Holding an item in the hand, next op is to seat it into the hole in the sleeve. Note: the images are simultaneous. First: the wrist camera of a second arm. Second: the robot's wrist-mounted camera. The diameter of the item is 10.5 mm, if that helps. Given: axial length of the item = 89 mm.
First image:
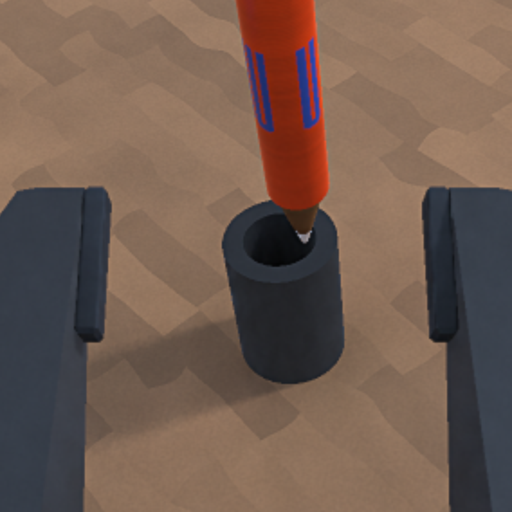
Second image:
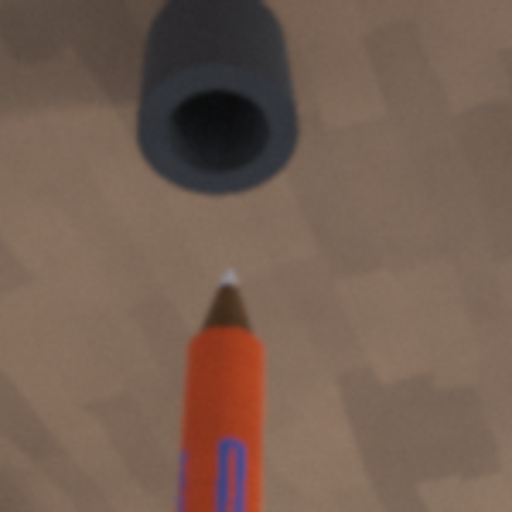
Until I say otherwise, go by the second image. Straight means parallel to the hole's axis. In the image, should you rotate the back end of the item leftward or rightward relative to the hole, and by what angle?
Rightward, 2.7°
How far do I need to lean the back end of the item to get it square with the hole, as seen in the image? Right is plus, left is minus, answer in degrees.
2.7°
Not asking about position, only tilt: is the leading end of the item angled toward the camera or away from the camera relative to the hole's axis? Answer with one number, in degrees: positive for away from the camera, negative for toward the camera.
-7.8
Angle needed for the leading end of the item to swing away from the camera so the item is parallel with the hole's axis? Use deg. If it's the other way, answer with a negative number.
7.8
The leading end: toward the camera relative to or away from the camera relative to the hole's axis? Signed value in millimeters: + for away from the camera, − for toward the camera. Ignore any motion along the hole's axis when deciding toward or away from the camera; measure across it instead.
15.9
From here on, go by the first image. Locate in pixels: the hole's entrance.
[279, 239]
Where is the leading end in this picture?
[304, 240]
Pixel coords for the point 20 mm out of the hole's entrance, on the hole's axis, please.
[269, 164]
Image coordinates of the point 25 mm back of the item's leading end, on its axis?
[293, 148]
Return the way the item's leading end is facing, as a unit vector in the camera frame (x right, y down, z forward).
[0.10, 0.58, 0.81]
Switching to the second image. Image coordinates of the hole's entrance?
[217, 132]
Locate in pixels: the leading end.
[229, 271]
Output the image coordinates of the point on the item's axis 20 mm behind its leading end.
[224, 375]
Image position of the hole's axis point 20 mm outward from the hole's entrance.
[219, 202]
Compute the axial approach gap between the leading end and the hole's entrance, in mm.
14.5
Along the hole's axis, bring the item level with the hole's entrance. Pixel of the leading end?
[227, 217]
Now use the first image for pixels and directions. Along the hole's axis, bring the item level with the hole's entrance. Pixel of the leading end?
[310, 293]
